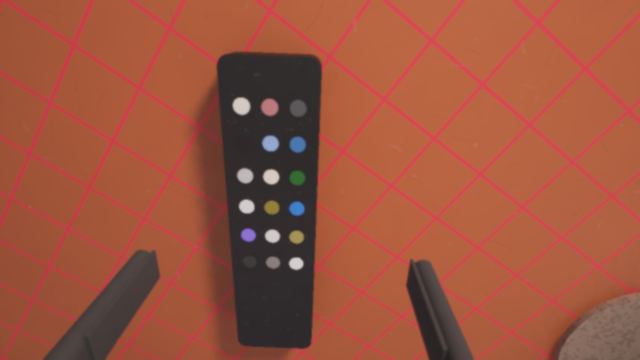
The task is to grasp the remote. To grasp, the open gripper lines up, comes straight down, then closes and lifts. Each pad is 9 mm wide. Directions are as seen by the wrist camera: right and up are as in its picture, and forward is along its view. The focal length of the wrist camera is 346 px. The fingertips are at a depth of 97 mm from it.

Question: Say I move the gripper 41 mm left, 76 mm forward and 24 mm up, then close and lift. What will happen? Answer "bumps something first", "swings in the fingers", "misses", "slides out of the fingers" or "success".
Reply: bumps something first
